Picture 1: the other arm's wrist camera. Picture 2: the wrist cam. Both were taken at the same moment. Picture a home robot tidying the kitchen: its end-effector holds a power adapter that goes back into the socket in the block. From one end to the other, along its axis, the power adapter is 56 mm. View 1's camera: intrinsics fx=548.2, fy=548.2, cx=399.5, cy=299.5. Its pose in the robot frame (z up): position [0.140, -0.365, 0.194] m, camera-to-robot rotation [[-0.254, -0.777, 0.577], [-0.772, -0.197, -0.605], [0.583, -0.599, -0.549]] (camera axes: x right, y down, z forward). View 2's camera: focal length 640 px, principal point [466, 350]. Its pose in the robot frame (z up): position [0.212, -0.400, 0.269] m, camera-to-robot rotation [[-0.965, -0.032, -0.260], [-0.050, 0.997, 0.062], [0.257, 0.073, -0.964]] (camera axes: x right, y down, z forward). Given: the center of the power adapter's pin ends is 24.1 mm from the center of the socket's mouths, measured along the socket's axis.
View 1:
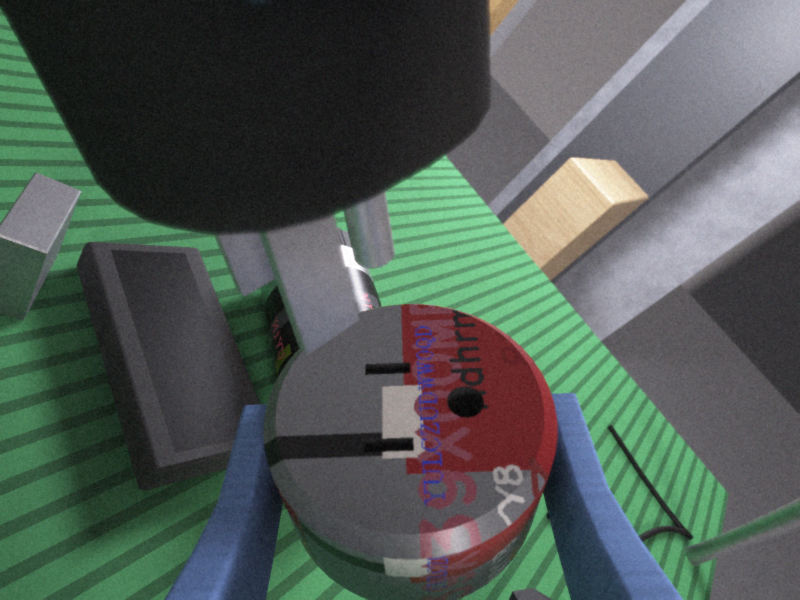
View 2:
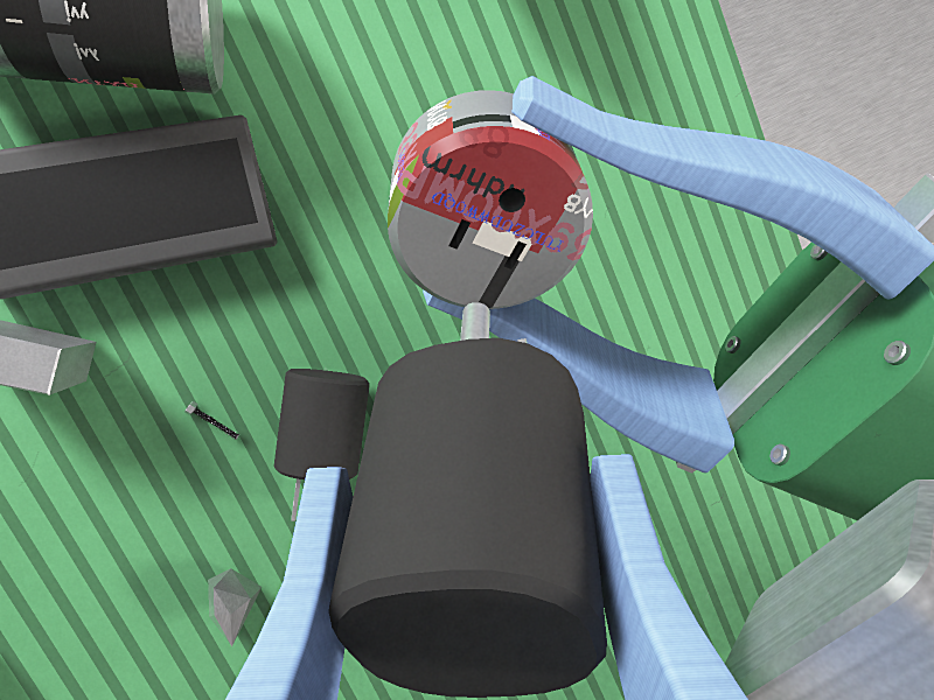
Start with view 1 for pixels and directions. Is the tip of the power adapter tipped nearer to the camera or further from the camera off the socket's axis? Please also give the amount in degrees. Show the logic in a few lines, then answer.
If it were straight, the power adapter would be seen about 47° from end-on
It's seen about 52° from end-on
Its back end leans 52 - 47 = 5° further from the camera, so its tip points nearer to the camera
Answer: 5° nearer
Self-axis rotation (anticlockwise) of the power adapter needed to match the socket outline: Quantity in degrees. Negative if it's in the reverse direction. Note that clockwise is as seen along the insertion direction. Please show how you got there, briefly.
Across its tip, its midline runs from [271, 322] to [390, 249]
Matched to the socket, that would run from [261, 291] to [407, 276]
So it's rolled about 40° anticlockwise
Answer: -40
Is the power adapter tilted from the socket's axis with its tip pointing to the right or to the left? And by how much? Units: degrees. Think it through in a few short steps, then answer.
Tip at [334, 283]
20 mm back along its center line: [288, 107]
If it were straight, that would be at [305, 113]
The difference has a component of 18.2 px to the left
At about 11.78 px/mm, that's 18.2 / 11.78 = 1.5 mm
Its back end leans asin(1.5 / 20) = 4° that way, so its tip points to the right
Answer: 4° right
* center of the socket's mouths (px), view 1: [424, 403]
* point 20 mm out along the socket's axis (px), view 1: [423, 306]
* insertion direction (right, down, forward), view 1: [0.03, 0.70, 0.72]
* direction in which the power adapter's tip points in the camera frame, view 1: [0.12, 0.74, 0.66]
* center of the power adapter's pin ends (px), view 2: [485, 335]
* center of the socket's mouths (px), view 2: [498, 224]
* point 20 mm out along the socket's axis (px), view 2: [507, 281]
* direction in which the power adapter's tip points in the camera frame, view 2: [0.06, -0.68, 0.73]
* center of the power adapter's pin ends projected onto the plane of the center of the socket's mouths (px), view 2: [477, 263]
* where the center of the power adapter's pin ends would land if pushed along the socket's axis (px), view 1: [354, 405]
